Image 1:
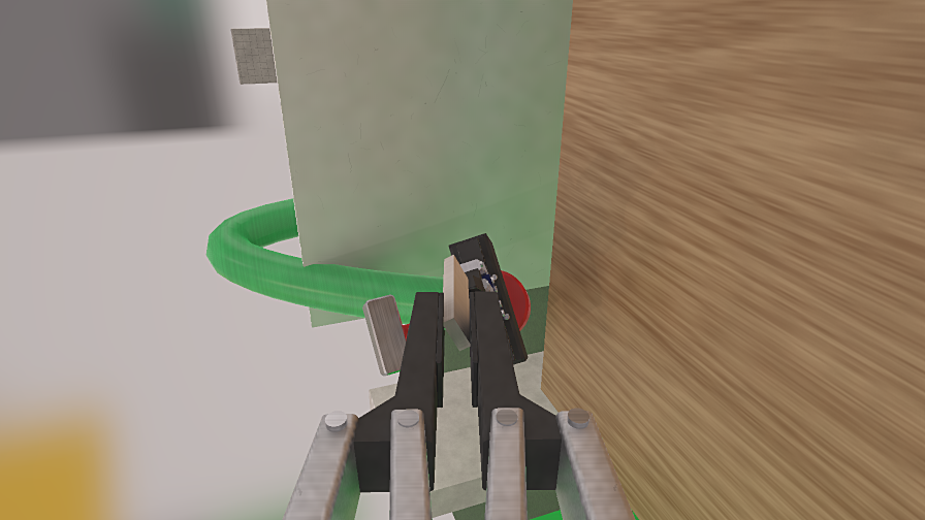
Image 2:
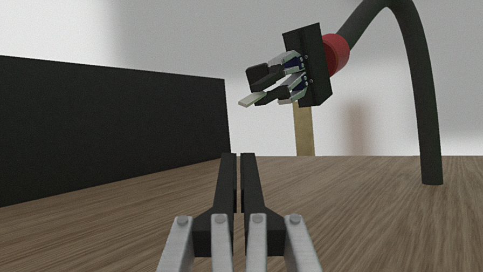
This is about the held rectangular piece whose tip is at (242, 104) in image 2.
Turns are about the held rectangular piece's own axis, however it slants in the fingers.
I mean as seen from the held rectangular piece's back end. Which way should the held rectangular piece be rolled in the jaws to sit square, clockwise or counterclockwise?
Clockwise
